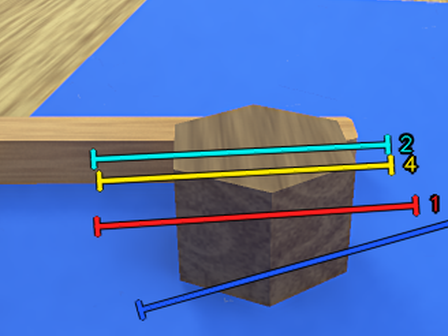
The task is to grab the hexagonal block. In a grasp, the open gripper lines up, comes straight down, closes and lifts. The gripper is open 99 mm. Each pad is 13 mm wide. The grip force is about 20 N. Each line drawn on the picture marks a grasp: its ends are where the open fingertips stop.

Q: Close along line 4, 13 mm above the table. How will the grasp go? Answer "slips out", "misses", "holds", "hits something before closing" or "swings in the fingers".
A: slips out
